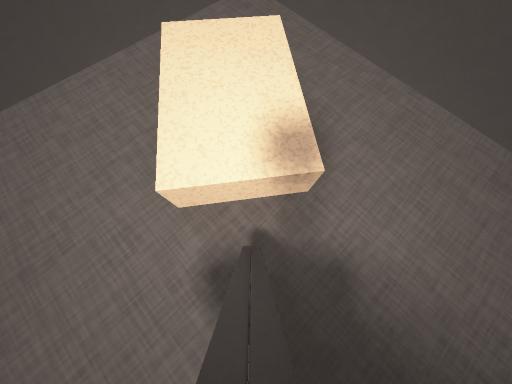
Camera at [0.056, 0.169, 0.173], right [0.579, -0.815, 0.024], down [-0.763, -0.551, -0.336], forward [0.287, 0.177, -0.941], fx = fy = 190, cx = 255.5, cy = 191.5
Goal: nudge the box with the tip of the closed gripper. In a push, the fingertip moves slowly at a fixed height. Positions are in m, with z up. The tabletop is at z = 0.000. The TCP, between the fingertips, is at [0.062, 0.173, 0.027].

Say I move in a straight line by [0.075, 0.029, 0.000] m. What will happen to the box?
It slides, and turns counterclockwise by about 10° (seen from above).

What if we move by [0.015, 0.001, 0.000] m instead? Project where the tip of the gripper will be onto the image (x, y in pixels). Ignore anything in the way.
[262, 232]
